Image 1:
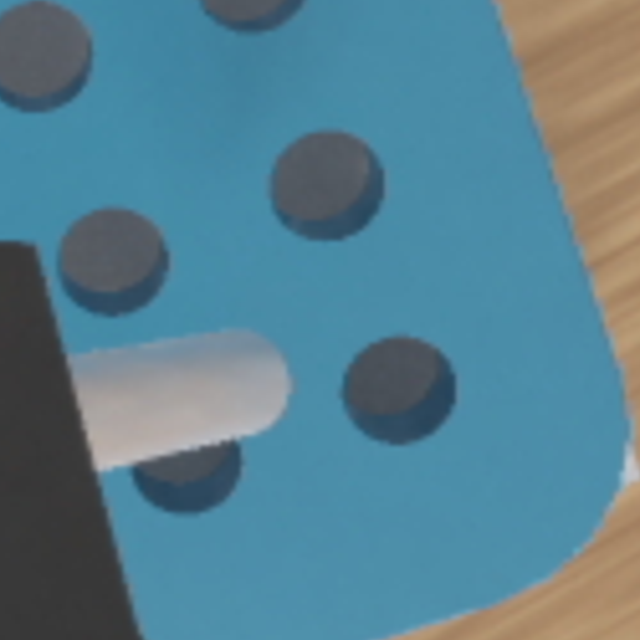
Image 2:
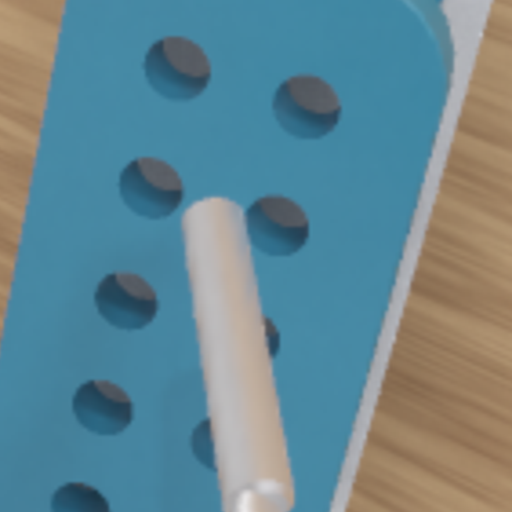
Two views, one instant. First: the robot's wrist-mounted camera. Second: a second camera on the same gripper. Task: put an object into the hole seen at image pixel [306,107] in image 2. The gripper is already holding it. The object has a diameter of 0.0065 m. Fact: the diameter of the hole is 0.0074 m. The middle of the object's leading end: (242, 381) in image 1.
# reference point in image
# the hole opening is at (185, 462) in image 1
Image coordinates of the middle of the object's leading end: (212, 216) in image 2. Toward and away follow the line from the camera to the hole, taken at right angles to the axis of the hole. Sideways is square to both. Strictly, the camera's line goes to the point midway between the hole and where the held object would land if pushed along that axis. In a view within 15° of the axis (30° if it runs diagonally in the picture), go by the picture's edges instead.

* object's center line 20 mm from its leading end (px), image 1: (97, 410)
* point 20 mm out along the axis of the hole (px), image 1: (209, 551)
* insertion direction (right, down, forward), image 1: [0.14, -0.22, 0.97]
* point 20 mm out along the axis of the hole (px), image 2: (268, 180)
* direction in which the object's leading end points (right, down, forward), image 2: [-0.14, -0.69, 0.71]
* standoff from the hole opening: 15.1 mm
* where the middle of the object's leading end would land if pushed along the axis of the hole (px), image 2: (244, 159)
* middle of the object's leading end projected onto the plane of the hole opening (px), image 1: (221, 327)
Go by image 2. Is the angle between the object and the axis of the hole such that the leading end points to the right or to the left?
left
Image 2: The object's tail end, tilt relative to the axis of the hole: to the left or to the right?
right
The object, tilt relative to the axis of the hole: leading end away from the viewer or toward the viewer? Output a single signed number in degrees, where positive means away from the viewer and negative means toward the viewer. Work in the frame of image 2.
-12
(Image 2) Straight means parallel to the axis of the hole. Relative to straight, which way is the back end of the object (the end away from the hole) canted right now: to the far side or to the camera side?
Far side
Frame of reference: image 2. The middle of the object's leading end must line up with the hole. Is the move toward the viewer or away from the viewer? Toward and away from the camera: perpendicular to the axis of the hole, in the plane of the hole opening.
toward
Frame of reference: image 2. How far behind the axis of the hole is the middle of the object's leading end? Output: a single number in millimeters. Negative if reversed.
9.0
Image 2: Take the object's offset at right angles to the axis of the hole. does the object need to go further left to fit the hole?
no
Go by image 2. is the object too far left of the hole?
yes
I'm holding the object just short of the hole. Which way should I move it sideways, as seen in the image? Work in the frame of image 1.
Left.
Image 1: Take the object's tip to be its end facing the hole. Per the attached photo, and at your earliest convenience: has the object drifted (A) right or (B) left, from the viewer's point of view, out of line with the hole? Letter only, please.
A
